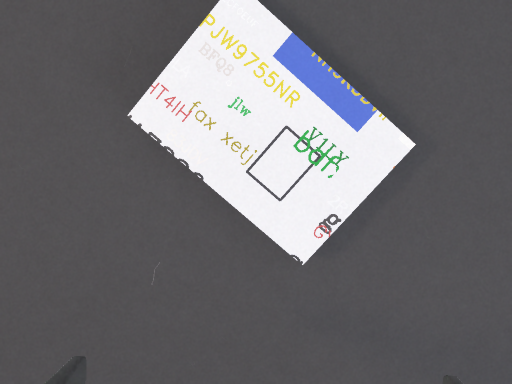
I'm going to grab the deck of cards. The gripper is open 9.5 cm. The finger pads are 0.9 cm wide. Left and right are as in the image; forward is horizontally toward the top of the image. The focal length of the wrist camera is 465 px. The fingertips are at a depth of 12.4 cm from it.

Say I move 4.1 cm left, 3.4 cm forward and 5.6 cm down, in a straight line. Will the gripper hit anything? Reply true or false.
false
